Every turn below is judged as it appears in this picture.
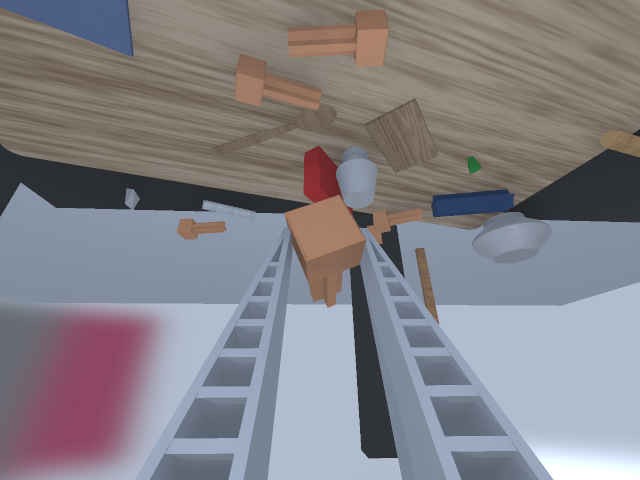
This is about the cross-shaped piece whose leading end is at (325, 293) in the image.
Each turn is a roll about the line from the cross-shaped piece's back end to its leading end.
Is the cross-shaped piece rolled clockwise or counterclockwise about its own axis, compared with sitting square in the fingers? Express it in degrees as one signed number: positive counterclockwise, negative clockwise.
22
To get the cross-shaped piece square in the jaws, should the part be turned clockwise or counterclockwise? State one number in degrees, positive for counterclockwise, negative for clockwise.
-22
